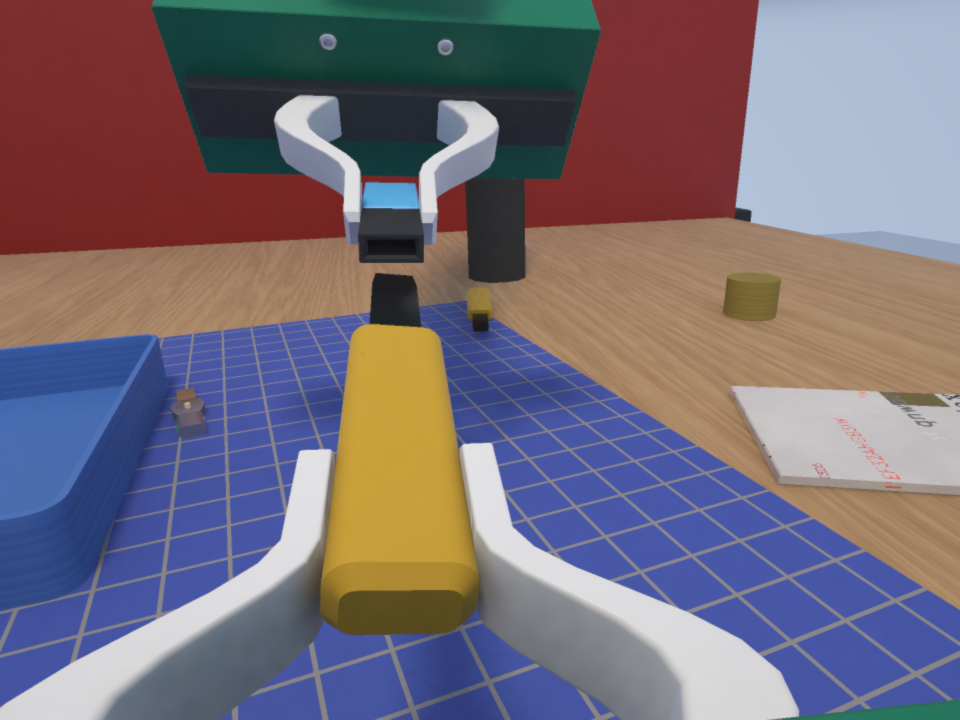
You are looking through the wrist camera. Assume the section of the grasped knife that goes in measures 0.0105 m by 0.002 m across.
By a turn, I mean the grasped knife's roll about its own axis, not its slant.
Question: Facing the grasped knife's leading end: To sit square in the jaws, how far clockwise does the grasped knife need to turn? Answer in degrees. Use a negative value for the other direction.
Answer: +5
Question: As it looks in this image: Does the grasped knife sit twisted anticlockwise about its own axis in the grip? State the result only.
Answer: no
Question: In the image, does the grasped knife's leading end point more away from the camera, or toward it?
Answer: away
